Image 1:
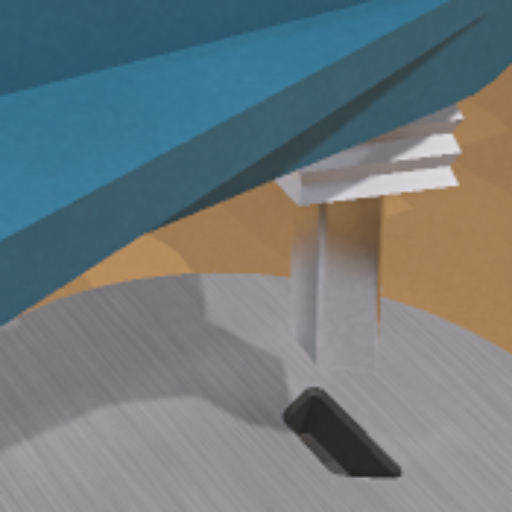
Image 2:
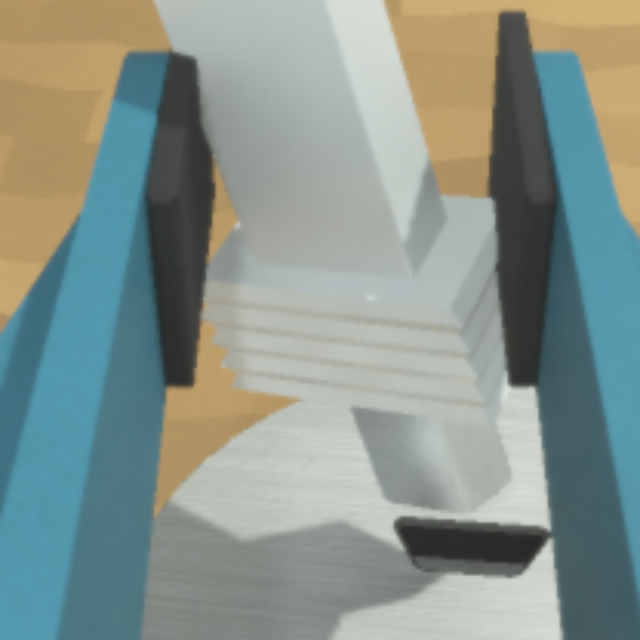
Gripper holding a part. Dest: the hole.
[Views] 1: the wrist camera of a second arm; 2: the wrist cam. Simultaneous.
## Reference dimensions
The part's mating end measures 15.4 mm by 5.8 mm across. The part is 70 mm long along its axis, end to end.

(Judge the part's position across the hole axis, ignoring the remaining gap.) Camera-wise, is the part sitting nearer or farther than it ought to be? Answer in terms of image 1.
farther
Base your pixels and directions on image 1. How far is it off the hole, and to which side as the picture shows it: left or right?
3 mm to the left
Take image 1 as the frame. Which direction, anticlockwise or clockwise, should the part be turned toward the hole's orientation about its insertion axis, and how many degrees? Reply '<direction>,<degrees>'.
anticlockwise,18
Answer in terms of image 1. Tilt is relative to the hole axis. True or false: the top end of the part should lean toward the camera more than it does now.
True
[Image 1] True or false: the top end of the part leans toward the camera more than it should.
False
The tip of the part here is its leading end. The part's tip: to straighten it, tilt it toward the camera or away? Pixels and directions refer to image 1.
Away, by 11°.
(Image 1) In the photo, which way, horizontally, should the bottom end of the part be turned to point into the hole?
Left
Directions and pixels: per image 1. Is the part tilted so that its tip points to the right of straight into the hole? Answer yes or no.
yes
